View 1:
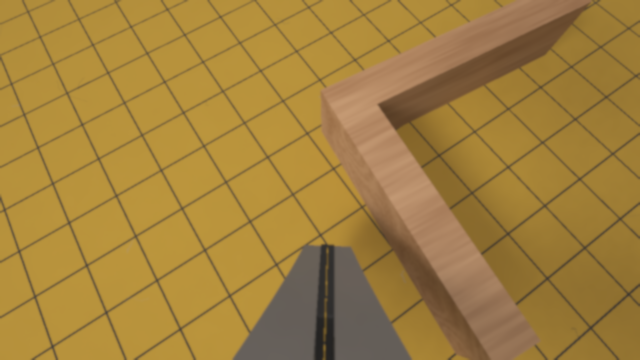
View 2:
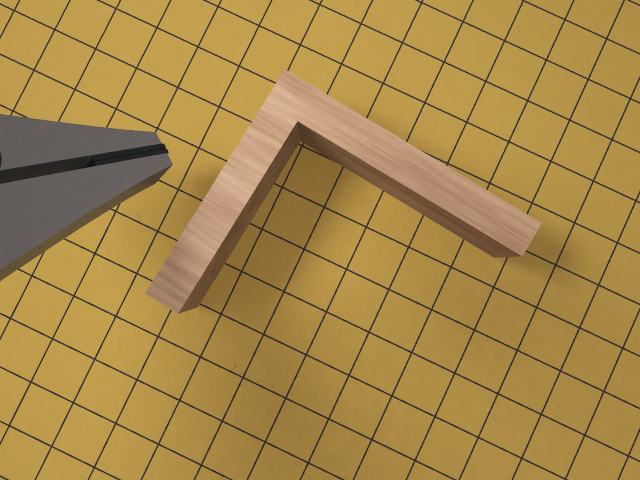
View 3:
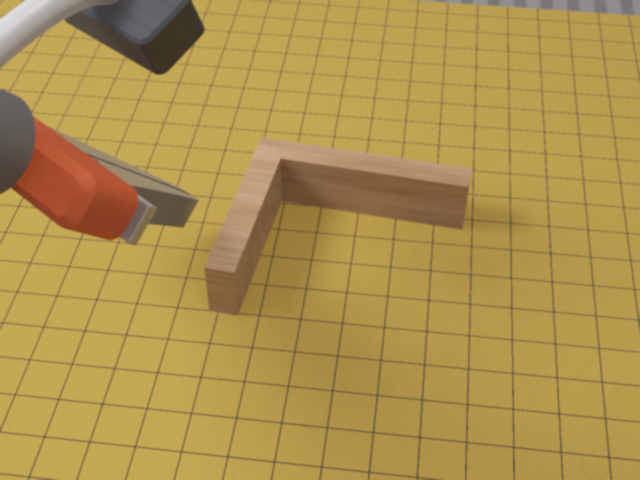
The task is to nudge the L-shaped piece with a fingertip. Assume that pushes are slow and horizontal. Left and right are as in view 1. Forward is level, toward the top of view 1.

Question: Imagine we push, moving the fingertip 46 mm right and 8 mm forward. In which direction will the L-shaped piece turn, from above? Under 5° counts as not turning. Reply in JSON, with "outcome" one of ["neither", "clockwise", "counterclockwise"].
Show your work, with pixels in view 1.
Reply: The push goes from (327, 264) to (461, 240).
In view 1, it goes mostly right.
The center of mass is at (436, 131). Projected to the push's height, it's at (441, 123).
The push's line passes below the center of mass.
Pushing right, below the center of mass, turns it counterclockwise.
Answer: {"outcome": "counterclockwise"}
